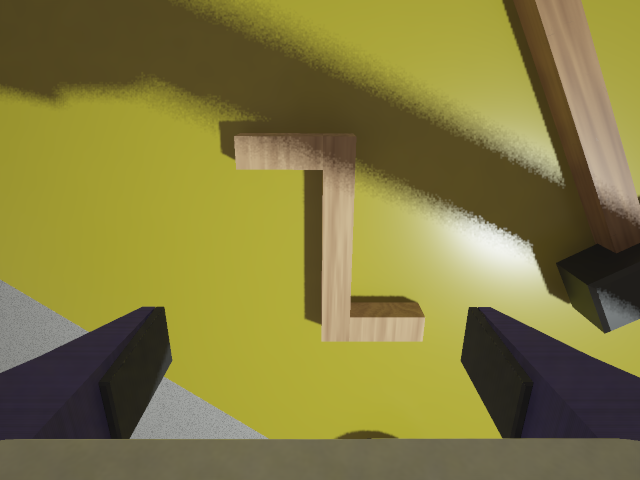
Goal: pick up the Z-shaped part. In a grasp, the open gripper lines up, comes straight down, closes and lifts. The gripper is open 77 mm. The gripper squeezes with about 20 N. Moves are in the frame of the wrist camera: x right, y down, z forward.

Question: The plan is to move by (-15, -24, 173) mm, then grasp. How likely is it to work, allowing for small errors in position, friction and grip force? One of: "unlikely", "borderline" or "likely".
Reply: borderline
